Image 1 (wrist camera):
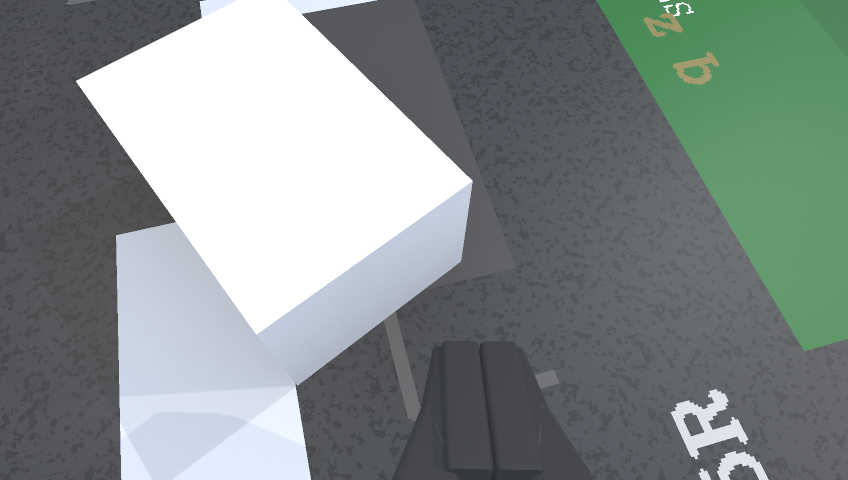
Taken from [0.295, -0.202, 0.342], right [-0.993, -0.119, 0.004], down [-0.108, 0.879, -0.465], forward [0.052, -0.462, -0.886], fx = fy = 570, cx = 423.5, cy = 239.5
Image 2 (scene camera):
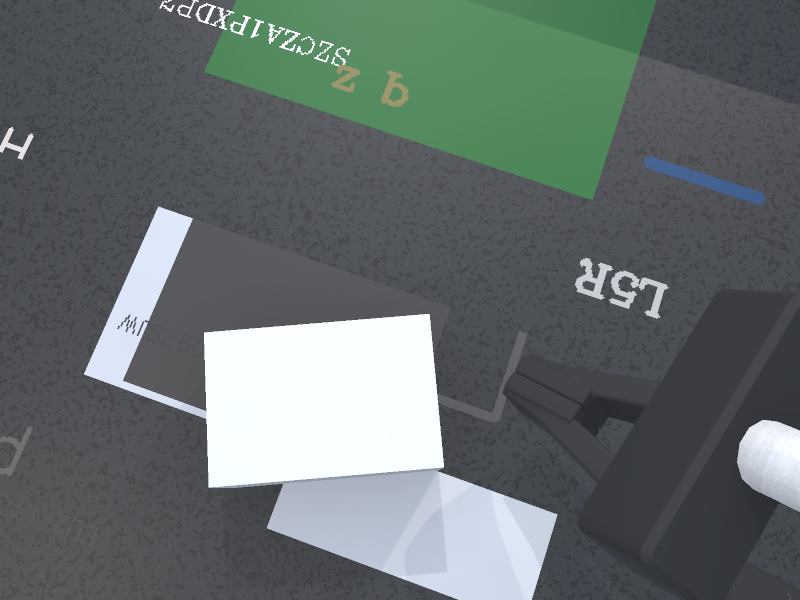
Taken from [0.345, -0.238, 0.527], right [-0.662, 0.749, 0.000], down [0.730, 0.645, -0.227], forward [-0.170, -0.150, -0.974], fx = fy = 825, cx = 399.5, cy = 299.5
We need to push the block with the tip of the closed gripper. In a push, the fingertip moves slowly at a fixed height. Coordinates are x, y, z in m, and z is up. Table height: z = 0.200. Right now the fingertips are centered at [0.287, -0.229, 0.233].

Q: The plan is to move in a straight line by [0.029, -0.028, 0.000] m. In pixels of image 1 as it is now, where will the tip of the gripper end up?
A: [352, 238]

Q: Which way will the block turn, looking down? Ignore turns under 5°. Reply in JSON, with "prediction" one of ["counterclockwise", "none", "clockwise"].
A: {"prediction": "none"}

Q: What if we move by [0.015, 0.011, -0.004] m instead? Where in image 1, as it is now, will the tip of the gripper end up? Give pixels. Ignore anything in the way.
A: [389, 438]

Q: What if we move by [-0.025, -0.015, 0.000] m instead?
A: [604, 325]

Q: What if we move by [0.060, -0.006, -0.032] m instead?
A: [229, 361]

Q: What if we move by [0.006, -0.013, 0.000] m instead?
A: [452, 316]
